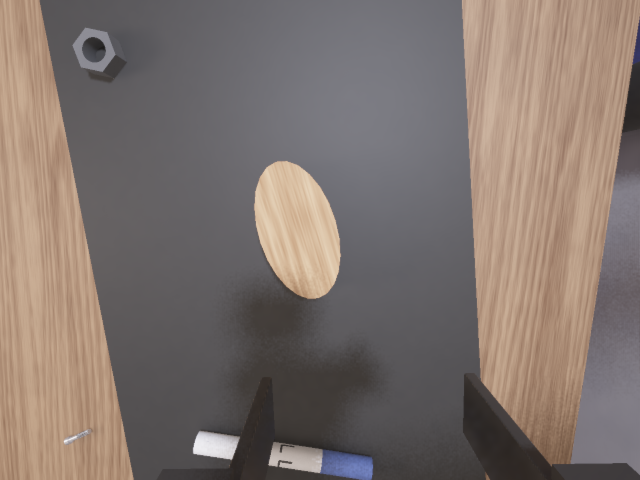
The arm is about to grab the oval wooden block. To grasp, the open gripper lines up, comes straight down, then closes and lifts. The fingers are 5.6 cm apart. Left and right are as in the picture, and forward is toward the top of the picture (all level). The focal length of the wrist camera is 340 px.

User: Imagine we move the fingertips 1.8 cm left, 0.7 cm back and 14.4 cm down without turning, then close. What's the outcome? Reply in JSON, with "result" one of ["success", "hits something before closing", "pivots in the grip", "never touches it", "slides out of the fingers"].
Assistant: {"result": "slides out of the fingers"}
